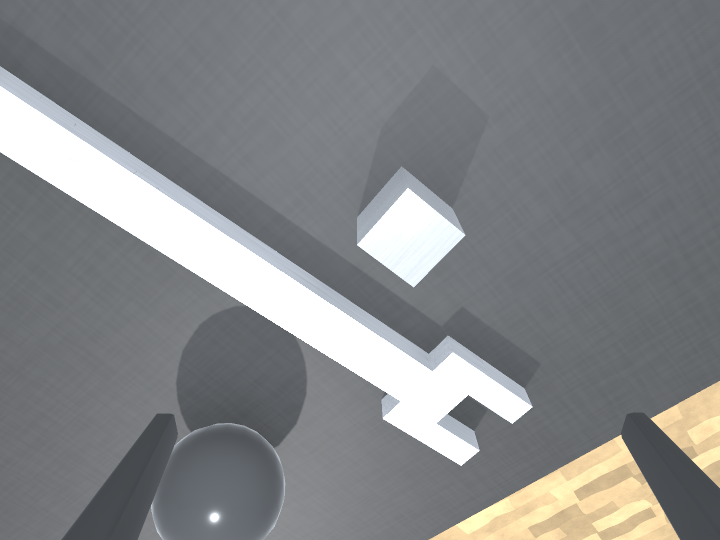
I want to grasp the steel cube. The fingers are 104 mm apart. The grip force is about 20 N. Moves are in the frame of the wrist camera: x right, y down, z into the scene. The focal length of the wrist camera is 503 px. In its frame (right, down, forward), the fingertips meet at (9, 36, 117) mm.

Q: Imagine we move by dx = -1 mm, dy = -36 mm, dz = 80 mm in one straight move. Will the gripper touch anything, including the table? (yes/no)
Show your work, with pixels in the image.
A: Path of the gripper's tip: (400, 424) to (382, 270)
Height above the table: 121 mm to 34 mm
Nothing is in the way.
Answer: no

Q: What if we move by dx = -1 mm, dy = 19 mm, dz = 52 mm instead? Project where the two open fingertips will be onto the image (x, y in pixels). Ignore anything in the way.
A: (230, 434) and (539, 434)

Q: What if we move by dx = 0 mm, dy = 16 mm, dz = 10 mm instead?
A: (190, 477) and (603, 476)

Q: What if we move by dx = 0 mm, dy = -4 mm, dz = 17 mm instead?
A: (199, 389) and (590, 388)

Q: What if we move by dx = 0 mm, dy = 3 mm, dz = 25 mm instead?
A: (208, 407) and (577, 407)

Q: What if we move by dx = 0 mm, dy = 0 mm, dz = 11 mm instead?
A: (191, 411) and (601, 410)

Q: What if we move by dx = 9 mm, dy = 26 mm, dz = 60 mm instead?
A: (264, 447) and (560, 446)
